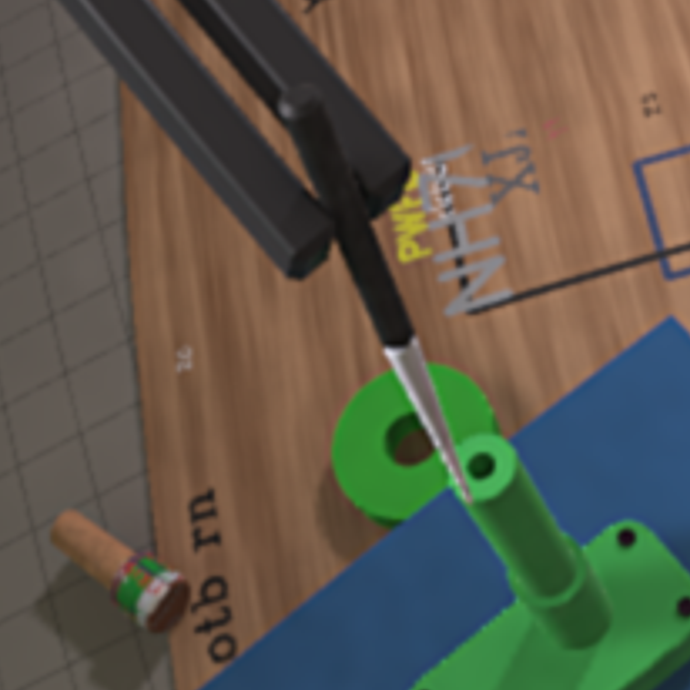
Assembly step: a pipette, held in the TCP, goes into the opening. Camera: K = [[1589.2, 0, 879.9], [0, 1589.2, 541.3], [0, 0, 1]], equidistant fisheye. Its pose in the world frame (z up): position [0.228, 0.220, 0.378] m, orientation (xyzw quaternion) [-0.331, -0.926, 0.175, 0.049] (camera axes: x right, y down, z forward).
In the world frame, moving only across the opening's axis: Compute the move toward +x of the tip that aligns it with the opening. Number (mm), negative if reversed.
-5.5

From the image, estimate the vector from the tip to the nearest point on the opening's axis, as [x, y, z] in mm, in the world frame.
[-5.5, -6.1, 0.0]

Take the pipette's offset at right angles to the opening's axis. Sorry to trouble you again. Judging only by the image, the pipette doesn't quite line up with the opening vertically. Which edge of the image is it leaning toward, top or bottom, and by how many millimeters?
Bottom, 8.2 mm

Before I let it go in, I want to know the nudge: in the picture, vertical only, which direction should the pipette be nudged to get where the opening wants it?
Up

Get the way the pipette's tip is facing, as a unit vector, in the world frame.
[0.09, 0.03, -1.00]

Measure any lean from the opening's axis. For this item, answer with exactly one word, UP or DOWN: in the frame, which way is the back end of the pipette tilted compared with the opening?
UP

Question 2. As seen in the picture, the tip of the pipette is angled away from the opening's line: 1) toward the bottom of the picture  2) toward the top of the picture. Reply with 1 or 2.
1

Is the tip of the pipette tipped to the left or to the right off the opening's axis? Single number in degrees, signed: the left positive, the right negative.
3

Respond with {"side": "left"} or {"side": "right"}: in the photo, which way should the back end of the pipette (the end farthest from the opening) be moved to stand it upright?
{"side": "left"}

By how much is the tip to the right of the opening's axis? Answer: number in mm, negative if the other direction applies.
-0.4

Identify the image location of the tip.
(470,501)

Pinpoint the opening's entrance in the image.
(481,466)

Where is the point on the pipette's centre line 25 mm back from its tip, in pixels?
(439,432)

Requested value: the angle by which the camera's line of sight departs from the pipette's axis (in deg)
30 deg

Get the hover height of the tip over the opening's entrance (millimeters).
3.1 mm

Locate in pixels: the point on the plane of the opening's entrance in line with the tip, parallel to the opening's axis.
(474,507)
